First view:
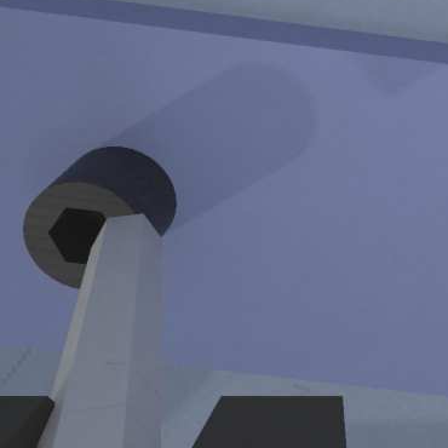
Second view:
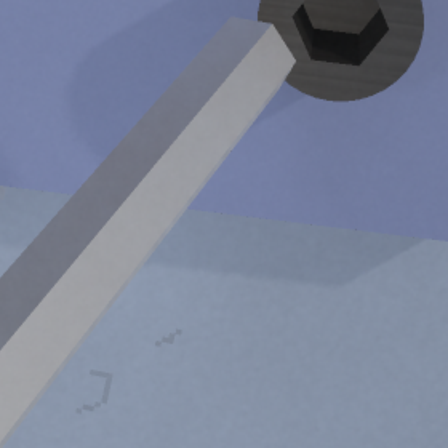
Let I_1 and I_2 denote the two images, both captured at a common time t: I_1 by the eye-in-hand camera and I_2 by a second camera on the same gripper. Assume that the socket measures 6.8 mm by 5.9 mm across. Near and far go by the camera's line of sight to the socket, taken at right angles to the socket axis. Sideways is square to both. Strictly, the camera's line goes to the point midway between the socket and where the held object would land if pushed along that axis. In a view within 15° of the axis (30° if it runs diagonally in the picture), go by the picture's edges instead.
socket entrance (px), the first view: [83, 237]
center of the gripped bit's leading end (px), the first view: [127, 243]
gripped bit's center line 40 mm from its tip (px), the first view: [107, 386]
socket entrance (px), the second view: [340, 23]
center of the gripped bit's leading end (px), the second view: [257, 50]
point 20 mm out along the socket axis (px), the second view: [337, 129]
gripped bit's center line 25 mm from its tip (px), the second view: [58, 291]
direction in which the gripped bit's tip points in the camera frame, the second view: [0.38, -0.47, 0.80]
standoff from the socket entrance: 0.003 m
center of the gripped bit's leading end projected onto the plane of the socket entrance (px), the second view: [259, 36]
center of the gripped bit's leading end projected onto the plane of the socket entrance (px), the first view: [140, 227]
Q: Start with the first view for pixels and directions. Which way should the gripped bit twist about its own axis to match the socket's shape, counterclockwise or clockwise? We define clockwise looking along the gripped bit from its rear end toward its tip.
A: clockwise
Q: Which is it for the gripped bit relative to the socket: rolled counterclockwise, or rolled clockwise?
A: counterclockwise
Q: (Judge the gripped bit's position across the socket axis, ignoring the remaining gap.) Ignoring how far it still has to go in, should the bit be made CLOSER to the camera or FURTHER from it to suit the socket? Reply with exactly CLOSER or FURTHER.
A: FURTHER
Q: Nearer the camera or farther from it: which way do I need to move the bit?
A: Farther from it.
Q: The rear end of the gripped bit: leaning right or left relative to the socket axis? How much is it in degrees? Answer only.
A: right, 6°
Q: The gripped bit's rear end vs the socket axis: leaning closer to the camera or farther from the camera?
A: closer
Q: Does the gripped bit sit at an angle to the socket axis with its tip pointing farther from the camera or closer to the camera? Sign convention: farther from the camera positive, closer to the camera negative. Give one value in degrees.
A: 26
